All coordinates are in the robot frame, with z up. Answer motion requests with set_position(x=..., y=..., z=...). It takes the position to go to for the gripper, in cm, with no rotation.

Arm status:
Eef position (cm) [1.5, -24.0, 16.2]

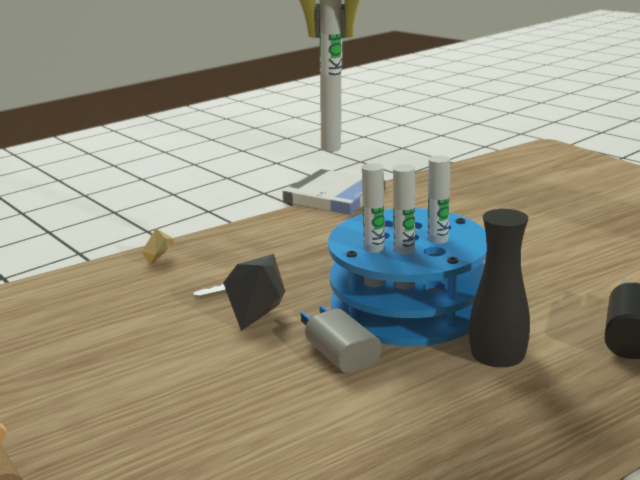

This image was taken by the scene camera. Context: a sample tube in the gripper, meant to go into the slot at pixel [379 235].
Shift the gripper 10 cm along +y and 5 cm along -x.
set_position(x=-3.5, y=-14.0, z=16.2)
